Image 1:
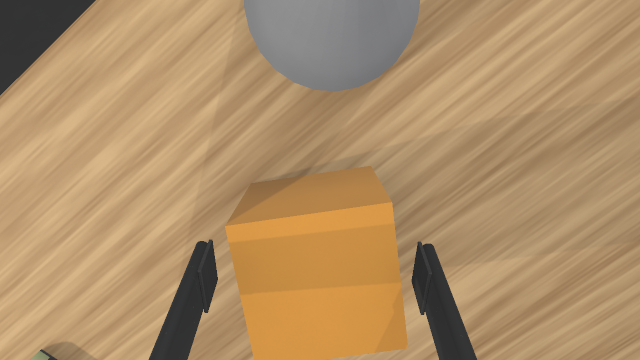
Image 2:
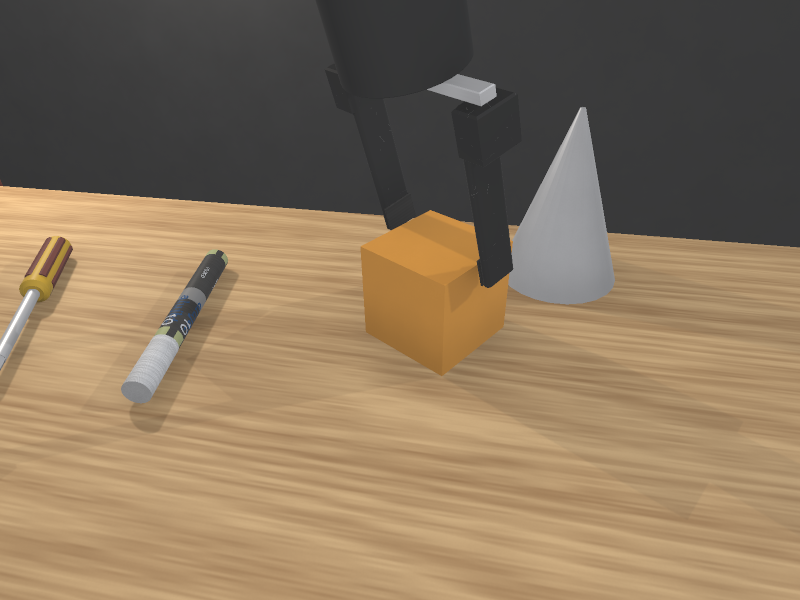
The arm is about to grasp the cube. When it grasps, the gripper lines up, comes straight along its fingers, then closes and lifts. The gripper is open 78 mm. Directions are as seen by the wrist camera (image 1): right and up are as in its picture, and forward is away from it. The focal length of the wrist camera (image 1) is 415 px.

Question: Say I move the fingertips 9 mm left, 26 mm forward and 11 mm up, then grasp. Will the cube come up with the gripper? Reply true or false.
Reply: false

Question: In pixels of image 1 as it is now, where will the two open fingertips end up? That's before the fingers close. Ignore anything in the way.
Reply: (210, 224) and (382, 226)

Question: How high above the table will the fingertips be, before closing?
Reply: 27 mm
